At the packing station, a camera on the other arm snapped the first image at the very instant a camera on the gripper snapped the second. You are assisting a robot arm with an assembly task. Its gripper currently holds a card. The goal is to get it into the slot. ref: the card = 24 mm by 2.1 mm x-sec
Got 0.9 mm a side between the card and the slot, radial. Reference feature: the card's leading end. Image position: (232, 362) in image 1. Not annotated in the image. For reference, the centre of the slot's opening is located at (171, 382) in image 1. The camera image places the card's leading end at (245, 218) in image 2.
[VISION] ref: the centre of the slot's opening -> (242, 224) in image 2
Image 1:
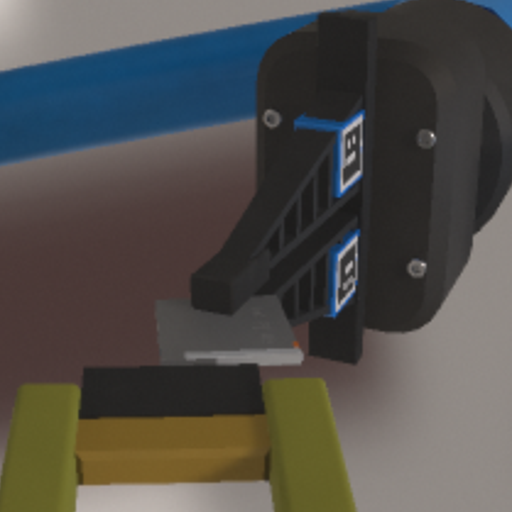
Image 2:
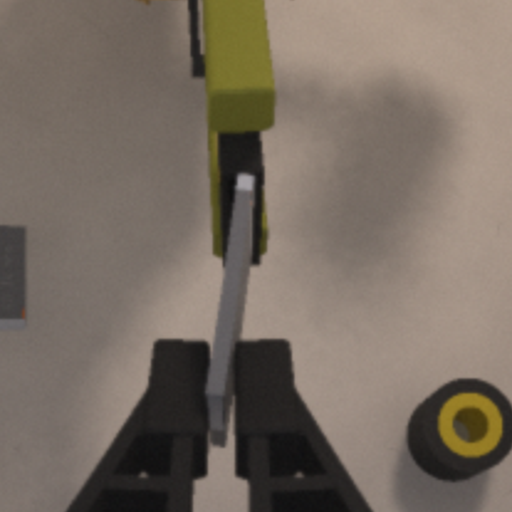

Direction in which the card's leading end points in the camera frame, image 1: [0.05, 0.25, -0.97]
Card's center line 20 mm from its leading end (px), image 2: (228, 342)
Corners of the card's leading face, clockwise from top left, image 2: (238, 173), (253, 174), (251, 257), (238, 256)
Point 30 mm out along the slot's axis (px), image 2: (254, 396)
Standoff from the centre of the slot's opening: 6 mm
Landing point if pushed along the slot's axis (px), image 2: (243, 188)
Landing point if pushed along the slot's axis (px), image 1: (234, 380)

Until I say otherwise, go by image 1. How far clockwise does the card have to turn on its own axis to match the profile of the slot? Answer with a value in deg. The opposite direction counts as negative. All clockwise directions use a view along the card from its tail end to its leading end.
0.0

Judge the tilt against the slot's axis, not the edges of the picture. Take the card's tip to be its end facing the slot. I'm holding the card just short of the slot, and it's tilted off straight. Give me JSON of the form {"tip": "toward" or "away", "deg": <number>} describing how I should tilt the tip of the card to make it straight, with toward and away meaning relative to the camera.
{"tip": "away", "deg": 10.0}

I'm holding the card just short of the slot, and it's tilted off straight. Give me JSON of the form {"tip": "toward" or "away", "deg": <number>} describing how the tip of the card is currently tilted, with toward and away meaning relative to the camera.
{"tip": "toward", "deg": 10.0}

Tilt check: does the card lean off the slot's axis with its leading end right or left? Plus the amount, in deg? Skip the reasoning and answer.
2.6° right

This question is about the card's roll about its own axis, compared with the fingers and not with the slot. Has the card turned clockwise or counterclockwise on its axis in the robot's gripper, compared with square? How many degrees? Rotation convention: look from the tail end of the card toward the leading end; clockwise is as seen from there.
0.2° counterclockwise
